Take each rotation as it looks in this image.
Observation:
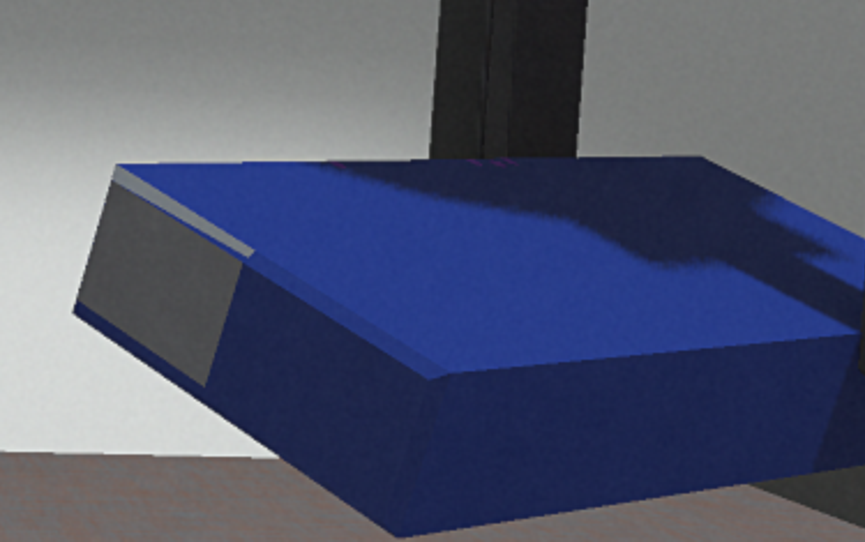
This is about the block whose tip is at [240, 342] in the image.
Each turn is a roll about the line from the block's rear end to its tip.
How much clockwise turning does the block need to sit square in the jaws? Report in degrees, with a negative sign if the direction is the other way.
-16
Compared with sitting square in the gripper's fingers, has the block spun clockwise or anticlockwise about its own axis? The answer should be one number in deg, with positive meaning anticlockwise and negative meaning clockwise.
-16
